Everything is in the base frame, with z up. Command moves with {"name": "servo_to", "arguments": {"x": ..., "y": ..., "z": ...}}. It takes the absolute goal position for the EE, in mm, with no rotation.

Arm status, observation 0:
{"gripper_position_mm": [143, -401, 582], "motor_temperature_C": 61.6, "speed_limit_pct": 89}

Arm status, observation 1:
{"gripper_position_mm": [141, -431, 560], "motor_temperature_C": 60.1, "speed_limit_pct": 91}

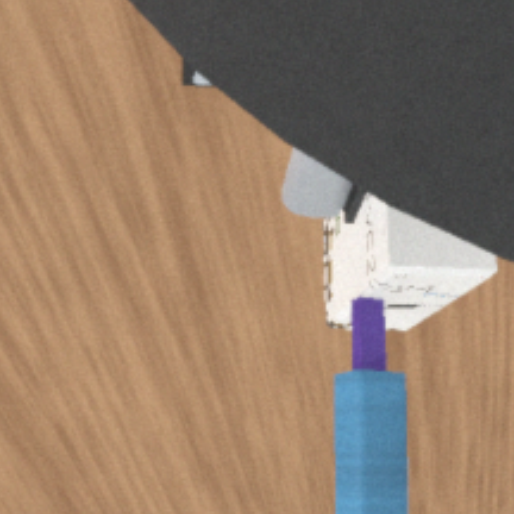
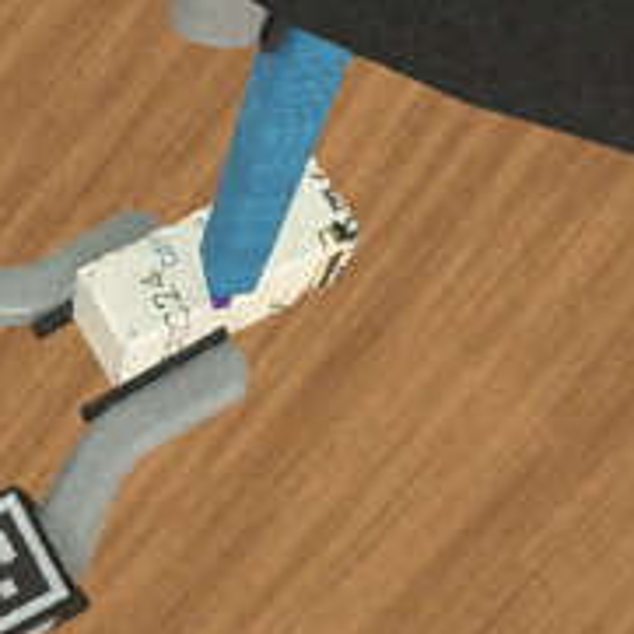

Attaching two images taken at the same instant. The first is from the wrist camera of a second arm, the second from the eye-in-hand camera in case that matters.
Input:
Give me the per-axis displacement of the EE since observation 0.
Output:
[-2, -30, -22]
